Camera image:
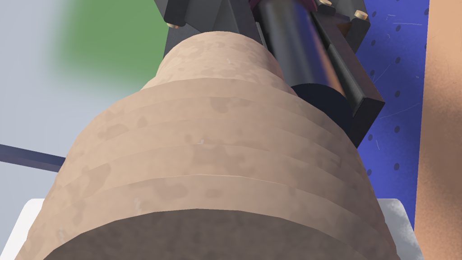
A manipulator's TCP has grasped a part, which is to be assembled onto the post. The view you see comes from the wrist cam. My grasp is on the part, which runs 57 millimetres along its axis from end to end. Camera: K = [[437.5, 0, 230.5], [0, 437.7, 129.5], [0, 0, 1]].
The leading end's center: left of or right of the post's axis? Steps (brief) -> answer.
Leading end at [220, 92], post at [305, 124]
Gap along the axis ≈ 2.2 mm
Pushed straight on, it lands at [220, 87]
Its miss has a component of 80.6 px left
Scale that way ≈ 4.36 px/mm
Offset = 80.6 / 4.36 = 18.5 mm
=> Left
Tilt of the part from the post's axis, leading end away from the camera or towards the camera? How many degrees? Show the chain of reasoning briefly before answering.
If it were straight, the part would be seen about 30° from end-on
It's seen about 30° from end-on
Its tail end leans 30 - 30 = 0°
=> 0 degrees
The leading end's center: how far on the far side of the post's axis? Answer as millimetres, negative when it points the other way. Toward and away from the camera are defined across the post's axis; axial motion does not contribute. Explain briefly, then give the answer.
Leading end at [220, 92], post at [305, 124]
Gap along the axis ≈ 2.2 mm
Pushed straight on, it lands at [220, 87]
Its miss has a component of 46.7 px towards the camera
Scale that way ≈ 3.71 px/mm
Offset = 46.7 / 3.71 = 12.6 mm
=> -12.6
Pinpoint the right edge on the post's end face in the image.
[352, 118]
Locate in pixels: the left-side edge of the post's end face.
[259, 129]
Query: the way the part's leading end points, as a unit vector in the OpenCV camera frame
[0.00, -0.57, 0.82]
